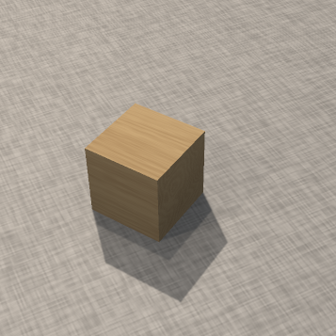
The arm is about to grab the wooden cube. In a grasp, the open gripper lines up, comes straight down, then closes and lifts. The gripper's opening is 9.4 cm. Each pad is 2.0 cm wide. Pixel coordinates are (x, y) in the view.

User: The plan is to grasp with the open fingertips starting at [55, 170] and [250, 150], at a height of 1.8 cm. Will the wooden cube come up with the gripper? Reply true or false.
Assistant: true
